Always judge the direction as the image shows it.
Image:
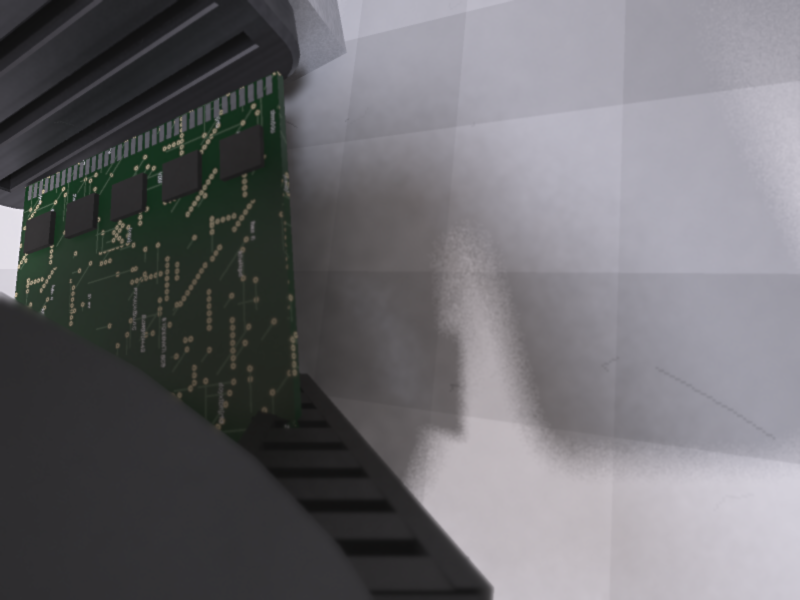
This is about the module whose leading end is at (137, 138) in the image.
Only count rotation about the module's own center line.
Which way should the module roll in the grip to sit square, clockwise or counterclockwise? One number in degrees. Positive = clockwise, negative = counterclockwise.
23.0
